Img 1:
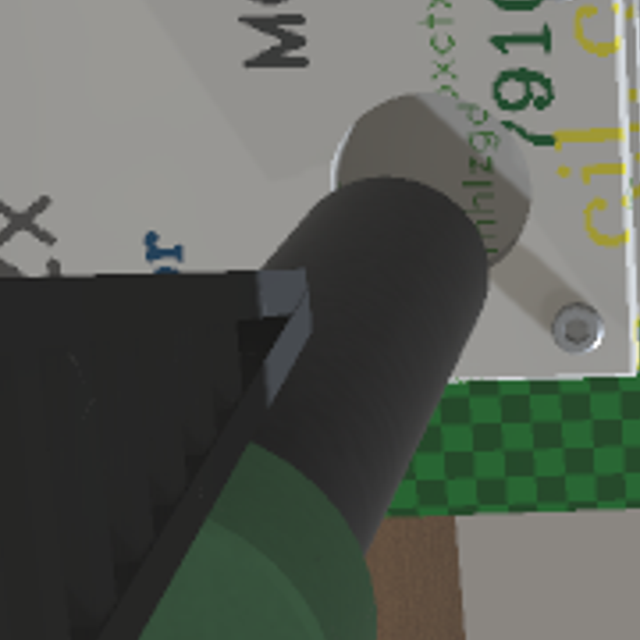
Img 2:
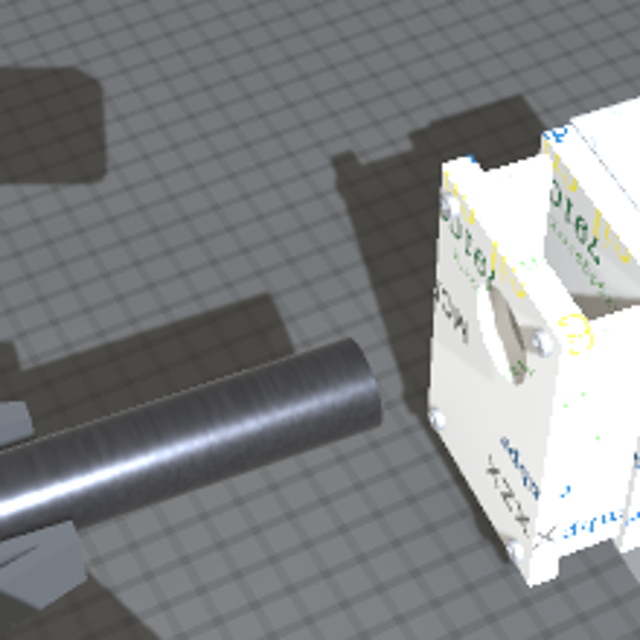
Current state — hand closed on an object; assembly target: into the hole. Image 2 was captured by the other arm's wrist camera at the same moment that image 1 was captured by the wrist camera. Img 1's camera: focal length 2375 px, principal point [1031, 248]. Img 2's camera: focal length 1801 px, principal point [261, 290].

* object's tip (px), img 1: [390, 272]
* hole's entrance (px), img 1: [431, 189]
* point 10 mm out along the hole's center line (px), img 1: [414, 214]
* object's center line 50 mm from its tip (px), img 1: [263, 467]
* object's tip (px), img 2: [362, 382]
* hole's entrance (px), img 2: [501, 333]
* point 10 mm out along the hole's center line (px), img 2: [451, 350]
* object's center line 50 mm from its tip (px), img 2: [94, 473]
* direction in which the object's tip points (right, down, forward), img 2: [0.93, -0.30, 0.23]
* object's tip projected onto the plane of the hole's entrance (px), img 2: [503, 334]
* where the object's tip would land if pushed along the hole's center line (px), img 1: [437, 197]

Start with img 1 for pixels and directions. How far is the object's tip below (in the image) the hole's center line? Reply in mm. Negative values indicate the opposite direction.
0.8

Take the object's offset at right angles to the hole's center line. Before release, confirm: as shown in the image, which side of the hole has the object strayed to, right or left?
Right

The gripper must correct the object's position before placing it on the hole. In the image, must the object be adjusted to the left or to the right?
To the left
